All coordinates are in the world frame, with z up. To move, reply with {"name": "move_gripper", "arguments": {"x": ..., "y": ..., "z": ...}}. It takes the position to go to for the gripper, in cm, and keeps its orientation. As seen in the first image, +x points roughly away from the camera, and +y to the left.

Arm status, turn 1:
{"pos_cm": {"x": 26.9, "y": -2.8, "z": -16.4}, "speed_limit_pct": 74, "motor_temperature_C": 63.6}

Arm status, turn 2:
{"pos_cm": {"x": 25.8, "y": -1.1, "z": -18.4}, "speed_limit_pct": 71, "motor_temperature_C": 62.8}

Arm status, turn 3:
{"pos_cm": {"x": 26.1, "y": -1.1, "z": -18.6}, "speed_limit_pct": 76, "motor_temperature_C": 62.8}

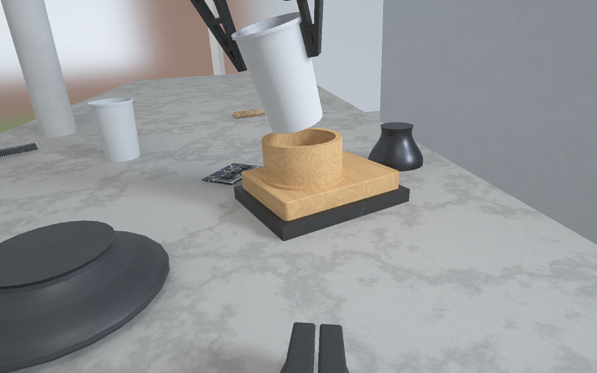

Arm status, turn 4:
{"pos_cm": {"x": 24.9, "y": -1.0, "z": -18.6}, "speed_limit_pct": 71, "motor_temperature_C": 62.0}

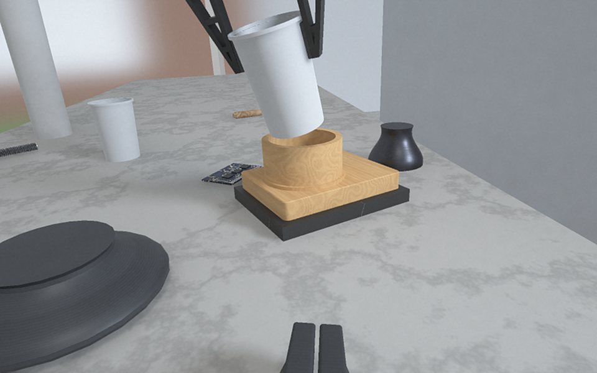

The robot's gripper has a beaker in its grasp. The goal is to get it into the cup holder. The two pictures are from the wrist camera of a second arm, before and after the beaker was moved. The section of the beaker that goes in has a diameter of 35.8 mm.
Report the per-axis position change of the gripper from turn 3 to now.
{"x": -1.2, "y": 0.1, "z": 0.0}
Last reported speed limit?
71%
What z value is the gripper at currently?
-18.6 cm
